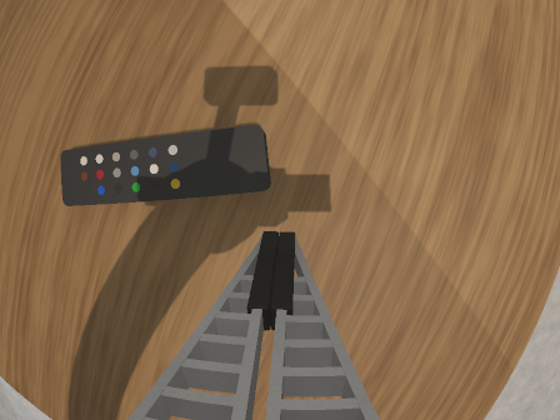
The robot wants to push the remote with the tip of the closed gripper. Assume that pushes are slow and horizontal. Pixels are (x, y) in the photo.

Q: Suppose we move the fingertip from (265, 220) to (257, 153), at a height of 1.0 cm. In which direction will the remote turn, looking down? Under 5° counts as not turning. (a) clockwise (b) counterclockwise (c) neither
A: b
